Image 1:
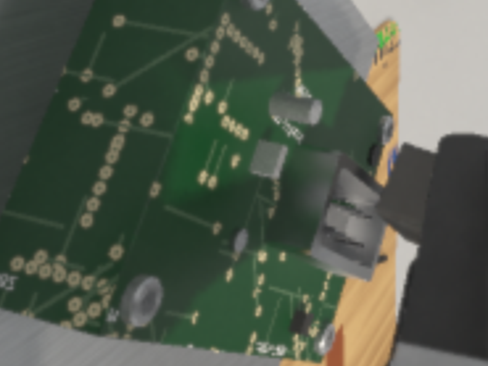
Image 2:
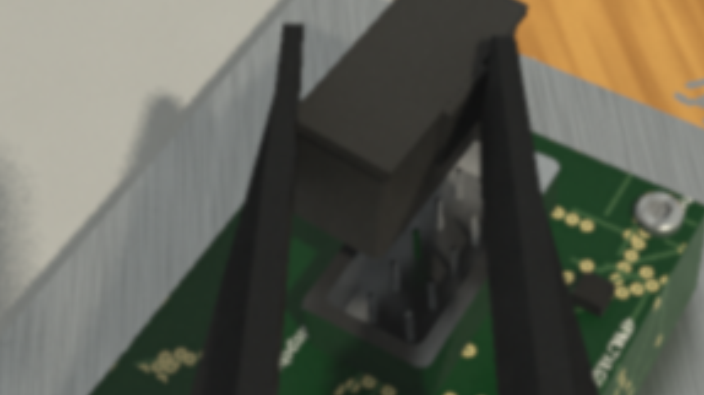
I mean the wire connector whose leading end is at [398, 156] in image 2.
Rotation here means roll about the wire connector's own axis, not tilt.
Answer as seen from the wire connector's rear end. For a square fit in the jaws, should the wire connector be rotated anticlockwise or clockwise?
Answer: Anticlockwise
